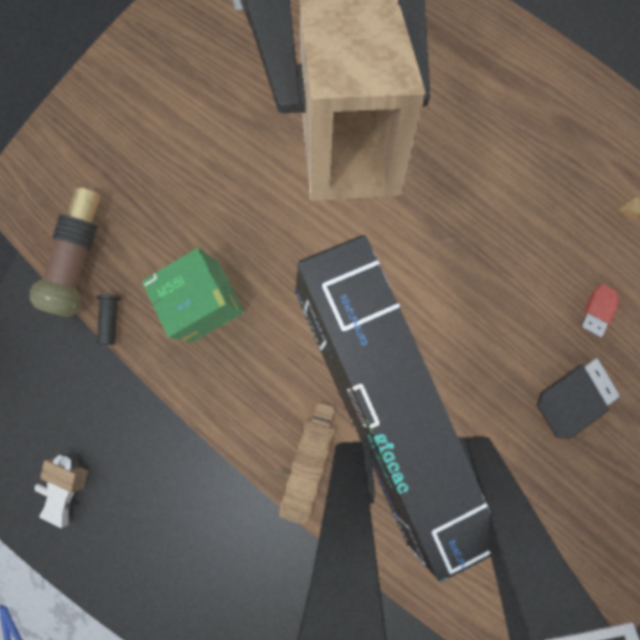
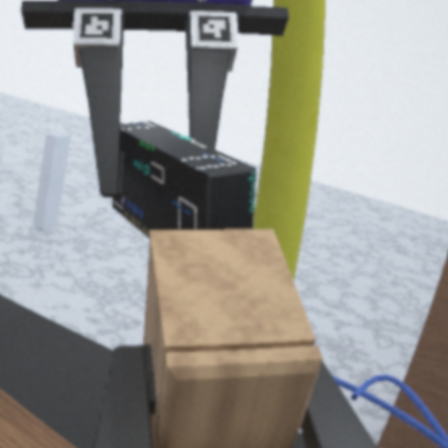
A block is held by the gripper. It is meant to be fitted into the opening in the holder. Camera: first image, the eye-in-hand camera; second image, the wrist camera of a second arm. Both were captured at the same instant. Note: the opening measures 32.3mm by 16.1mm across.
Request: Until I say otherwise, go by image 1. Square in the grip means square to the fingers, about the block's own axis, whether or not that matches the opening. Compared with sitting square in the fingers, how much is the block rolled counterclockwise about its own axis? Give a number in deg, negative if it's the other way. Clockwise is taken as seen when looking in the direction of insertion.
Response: -2
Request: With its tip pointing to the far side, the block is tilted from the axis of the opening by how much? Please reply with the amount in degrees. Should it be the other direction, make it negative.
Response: -17
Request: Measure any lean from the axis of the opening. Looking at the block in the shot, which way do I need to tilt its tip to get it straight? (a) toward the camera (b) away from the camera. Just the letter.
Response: b
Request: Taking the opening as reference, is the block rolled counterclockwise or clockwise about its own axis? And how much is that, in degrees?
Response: Counterclockwise, 1°
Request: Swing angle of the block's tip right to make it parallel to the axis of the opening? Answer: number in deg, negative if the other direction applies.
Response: 17
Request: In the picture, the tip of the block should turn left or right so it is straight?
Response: right
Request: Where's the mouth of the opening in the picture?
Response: x=362, y=152
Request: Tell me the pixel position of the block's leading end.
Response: x=325, y=264
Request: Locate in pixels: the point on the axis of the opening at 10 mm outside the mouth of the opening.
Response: x=367, y=184
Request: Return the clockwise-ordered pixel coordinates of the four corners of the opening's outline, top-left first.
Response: x=333, y=111, x=401, y=108, x=386, y=186, x=329, y=190
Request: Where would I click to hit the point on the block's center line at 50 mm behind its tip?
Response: x=416, y=467
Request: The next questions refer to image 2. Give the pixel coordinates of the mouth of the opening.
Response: x=202, y=305
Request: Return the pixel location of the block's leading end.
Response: x=231, y=227
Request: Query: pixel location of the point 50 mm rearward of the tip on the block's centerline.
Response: x=154, y=179
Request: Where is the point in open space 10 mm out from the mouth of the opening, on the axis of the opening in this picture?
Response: x=196, y=277
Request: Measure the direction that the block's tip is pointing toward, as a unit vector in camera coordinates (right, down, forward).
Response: [0.35, 0.23, -0.91]
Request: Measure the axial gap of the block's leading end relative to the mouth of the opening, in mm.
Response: 31 mm
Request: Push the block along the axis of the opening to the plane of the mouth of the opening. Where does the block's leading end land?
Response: x=255, y=304
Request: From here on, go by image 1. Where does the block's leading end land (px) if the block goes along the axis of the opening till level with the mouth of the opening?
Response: x=313, y=156
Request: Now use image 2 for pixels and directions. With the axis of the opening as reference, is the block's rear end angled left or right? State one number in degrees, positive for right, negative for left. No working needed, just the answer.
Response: -22
